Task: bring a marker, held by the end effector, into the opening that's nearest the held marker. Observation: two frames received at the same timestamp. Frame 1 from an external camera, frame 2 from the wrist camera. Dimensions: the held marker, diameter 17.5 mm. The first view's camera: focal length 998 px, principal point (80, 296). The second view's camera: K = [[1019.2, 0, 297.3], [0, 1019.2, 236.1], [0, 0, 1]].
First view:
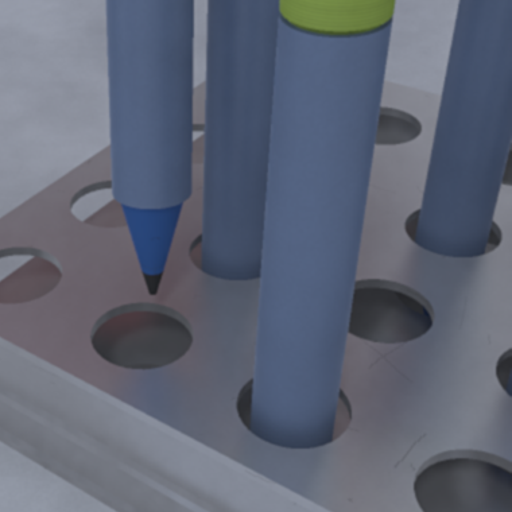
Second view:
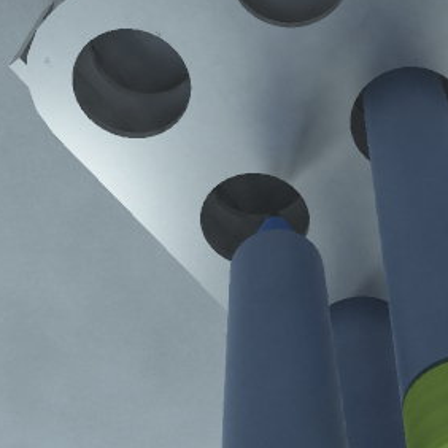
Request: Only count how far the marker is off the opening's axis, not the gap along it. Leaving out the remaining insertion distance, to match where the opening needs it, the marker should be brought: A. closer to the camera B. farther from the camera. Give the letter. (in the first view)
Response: A
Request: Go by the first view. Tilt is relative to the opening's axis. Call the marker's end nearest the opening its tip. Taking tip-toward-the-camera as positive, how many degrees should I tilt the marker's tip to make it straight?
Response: -7 degrees
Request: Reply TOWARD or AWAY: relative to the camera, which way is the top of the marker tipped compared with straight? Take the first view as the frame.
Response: AWAY
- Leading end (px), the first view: (152, 293)
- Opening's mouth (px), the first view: (141, 334)
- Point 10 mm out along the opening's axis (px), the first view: (141, 300)
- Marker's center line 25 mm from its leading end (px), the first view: (151, 195)
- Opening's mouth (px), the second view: (254, 221)
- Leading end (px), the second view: (274, 215)
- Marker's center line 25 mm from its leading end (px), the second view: (276, 269)
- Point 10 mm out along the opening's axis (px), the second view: (253, 246)
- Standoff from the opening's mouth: 6.9 mm
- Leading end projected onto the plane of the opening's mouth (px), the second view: (275, 198)
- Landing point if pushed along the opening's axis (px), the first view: (153, 316)
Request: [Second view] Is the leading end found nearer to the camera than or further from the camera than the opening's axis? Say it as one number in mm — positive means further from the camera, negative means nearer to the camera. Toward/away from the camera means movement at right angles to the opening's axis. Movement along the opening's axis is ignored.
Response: -5.9
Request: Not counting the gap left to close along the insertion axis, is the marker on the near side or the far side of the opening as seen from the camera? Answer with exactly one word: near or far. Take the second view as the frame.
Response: near
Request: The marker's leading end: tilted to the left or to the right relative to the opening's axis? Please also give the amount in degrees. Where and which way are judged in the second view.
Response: 2 degrees left
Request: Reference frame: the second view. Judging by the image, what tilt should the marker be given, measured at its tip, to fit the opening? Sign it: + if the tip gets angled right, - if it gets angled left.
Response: 2°
